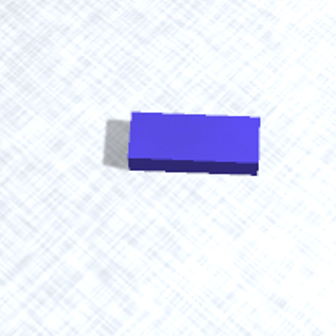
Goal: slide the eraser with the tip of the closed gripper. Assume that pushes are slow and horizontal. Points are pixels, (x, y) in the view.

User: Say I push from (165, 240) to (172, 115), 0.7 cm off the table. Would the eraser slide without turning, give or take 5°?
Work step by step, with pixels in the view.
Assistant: In the view, it goes mostly up.
The center of mass is at (194, 143).
The push's line passes left of the center of mass.
Pushing up, left of the center of mass, turns it clockwise.
Answer: No
